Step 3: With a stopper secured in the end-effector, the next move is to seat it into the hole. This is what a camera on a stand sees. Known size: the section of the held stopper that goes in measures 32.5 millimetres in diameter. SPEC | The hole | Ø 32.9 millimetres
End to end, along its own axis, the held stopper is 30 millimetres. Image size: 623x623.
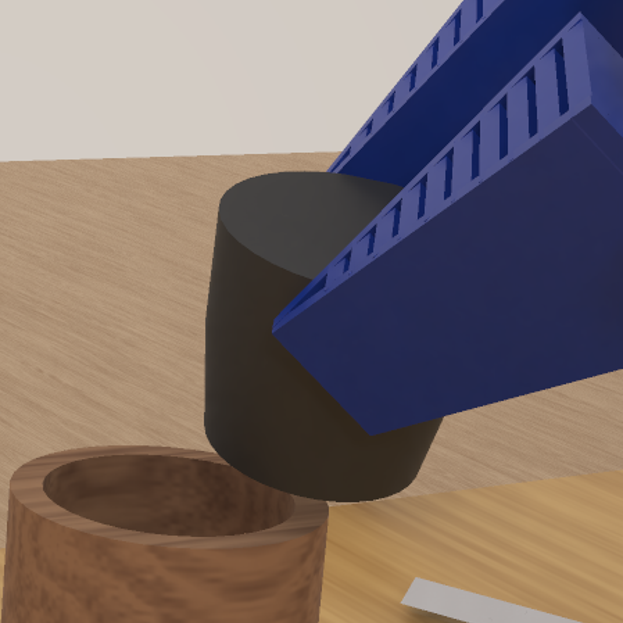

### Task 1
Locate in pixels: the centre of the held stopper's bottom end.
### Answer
[311, 442]
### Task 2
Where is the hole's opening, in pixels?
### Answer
[168, 493]
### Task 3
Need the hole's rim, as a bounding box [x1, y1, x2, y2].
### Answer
[43, 454, 295, 536]
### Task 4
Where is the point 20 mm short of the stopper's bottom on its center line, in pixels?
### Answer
[342, 304]
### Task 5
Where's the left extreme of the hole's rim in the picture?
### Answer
[43, 480]
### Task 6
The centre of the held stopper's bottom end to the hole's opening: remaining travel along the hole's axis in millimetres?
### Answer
9.0 mm
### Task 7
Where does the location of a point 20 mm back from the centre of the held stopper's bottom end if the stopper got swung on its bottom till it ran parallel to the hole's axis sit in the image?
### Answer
[325, 289]
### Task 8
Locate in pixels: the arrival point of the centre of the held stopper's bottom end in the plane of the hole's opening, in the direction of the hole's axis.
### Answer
[305, 508]
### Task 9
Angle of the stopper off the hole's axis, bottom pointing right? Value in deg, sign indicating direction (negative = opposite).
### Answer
-5.9
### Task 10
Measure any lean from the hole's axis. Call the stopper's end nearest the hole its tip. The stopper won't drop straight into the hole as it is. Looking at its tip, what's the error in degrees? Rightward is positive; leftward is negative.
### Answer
-5.9°
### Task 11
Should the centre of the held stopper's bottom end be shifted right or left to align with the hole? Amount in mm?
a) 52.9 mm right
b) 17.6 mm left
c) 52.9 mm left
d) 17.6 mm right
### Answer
b
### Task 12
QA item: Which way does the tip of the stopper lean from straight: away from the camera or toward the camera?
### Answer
The tip leans 13.4° away from the camera.
